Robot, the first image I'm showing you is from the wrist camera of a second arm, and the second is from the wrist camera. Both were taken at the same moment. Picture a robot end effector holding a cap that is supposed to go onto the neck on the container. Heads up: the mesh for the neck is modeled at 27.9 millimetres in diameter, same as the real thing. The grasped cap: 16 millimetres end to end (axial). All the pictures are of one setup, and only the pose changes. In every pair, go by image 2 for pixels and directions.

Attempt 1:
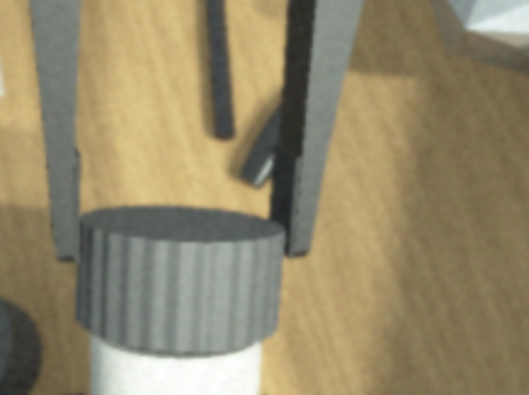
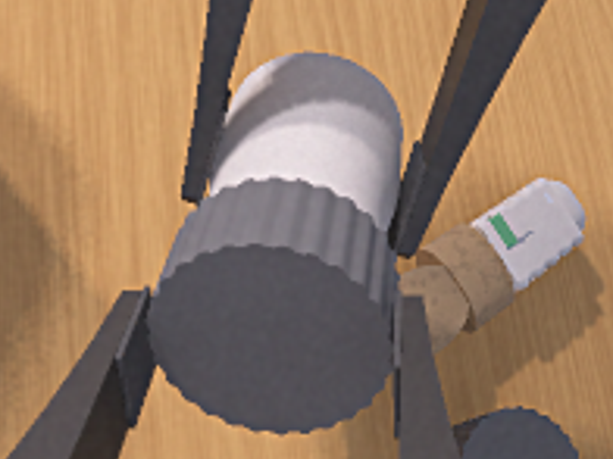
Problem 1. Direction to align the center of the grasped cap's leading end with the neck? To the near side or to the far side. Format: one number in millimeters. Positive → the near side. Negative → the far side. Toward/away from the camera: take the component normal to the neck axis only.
0
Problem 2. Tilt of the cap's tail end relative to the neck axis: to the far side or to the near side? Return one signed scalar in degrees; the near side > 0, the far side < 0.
1

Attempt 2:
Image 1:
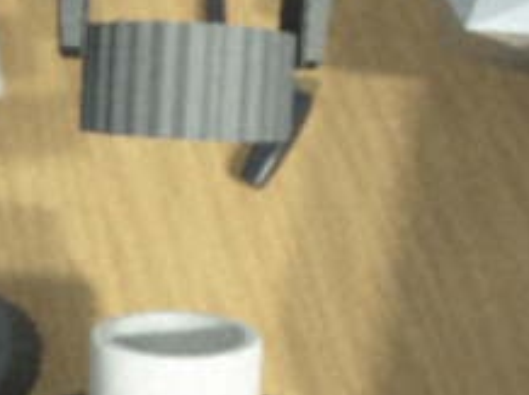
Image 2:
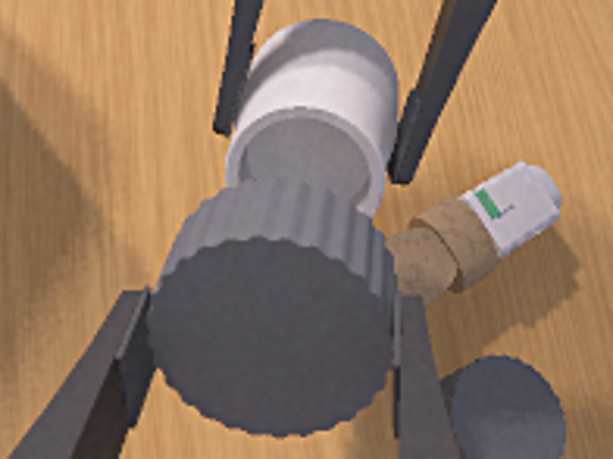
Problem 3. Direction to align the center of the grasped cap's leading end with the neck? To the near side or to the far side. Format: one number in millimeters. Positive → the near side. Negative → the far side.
0
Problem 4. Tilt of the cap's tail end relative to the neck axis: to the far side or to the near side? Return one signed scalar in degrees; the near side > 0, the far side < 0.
0
